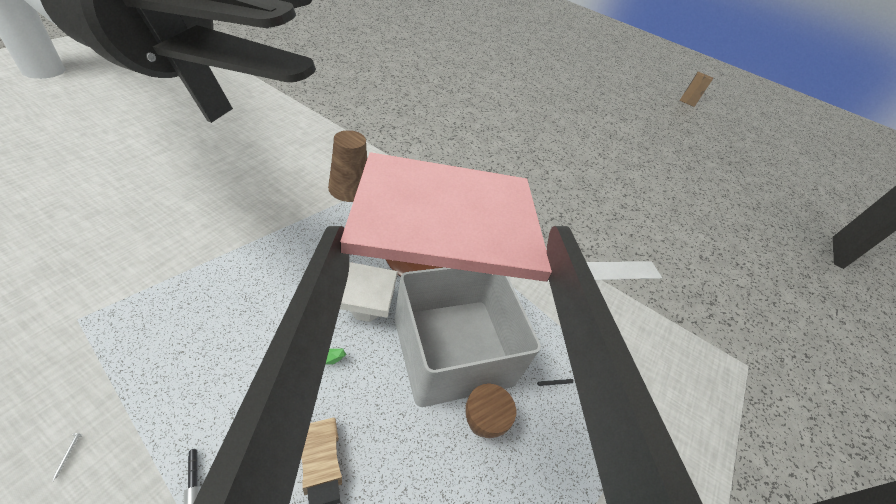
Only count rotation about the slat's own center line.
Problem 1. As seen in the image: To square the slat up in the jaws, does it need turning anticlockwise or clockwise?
Anticlockwise
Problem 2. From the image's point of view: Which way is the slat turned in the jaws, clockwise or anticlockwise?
Clockwise
